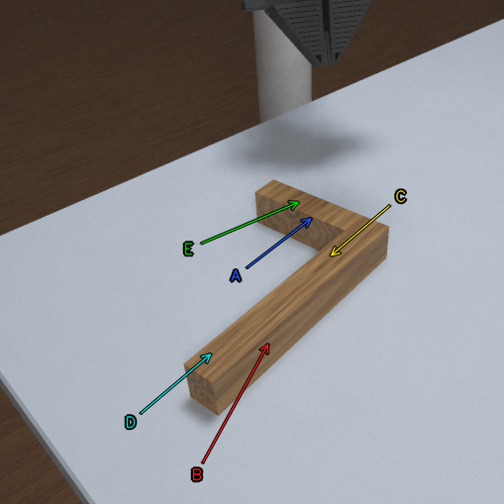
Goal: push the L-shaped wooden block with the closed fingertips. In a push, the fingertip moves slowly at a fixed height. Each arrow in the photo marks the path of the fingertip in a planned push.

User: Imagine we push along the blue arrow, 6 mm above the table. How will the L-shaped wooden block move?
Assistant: It slides, and turns clockwise by about 20° (seen from above).
